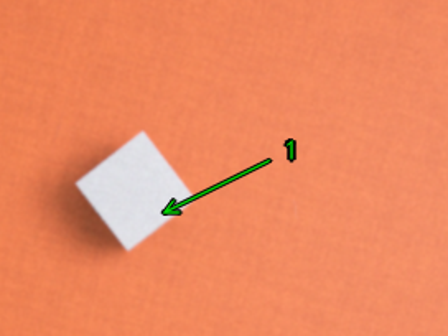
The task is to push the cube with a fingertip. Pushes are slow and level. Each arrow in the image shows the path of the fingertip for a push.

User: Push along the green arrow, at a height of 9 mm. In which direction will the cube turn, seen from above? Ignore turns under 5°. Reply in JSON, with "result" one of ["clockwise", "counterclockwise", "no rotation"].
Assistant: {"result": "clockwise"}
